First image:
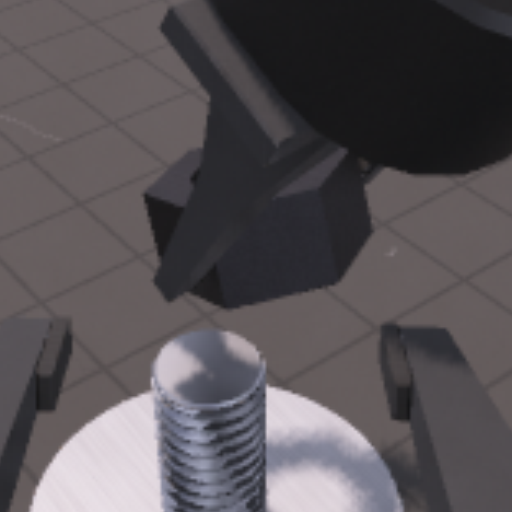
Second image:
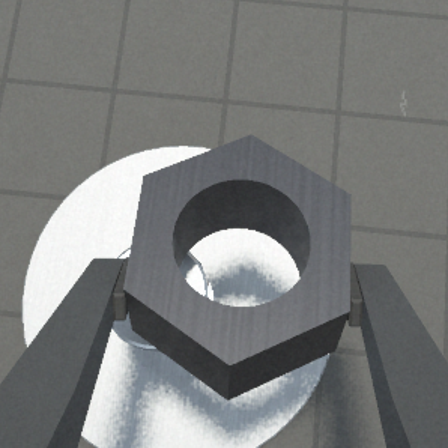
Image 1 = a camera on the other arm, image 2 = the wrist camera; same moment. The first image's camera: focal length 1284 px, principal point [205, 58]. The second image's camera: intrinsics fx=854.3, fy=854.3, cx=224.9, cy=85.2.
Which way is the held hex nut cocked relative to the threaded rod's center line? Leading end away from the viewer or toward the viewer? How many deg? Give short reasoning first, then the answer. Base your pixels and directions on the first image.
Leading end at [269, 258]
10 mm back along its center line: [259, 214]
If it were straight, that would be at [269, 219]
The difference has a component of 7.1 px away from the viewer
At about 2.97 px/mm, that's 7.1 / 2.97 = 2.4 mm
Its rear end leans asin(2.4 / 10) = 14° that way, so its leading end points toward the viewer
So: toward, 14°
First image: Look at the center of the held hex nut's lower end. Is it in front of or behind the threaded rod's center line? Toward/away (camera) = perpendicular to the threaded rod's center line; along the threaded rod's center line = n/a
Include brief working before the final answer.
Leading end at [269, 258], threaded rod at [208, 365]
Gap along the axis ≈ 17.7 mm
Pushed straight on, it lands at [270, 323]
Its miss has a component of 40.7 px away from the viewer
Scale that way ≈ 3.29 px/mm
Offset = 40.7 / 3.29 = 12.4 mm
So: behind
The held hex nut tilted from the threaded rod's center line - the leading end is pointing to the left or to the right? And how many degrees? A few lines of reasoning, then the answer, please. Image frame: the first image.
Leading end at [269, 258]
10 mm back along its center line: [259, 214]
If it were straight, that would be at [269, 219]
The difference has a component of 9.1 px to the left
At about 4.91 px/mm, that's 9.1 / 4.91 = 1.9 mm
Its rear end leans asin(1.9 / 10) = 11° that way, so its leading end points to the right
So: right, 11°
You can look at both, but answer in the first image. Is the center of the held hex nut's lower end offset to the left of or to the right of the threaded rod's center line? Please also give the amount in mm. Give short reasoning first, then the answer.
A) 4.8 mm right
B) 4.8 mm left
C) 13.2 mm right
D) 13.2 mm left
Leading end at [269, 258], threaded rod at [208, 365]
Gap along the axis ≈ 17.7 mm
Pushed straight on, it lands at [270, 323]
Its miss has a component of 63.1 px to the right
Scale that way ≈ 4.77 px/mm
Offset = 63.1 / 4.77 = 13.2 mm
So: C
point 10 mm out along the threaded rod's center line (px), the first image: [206, 328]
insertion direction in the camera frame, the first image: [0.03, 0.87, 0.50]
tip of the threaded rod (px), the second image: [154, 293]
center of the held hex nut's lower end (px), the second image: [238, 285]
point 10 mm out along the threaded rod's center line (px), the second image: [150, 289]
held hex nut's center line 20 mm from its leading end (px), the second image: [241, 241]
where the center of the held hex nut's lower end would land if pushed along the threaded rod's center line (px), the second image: [238, 292]
